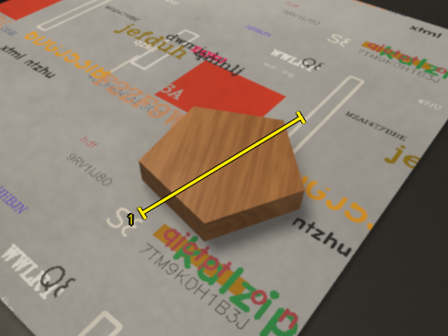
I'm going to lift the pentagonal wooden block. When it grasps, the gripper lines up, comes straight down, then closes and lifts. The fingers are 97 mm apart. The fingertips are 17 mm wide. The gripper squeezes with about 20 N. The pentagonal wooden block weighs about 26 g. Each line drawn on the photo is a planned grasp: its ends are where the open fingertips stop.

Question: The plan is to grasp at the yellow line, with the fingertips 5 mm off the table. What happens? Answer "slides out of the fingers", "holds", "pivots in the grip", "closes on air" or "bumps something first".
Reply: holds
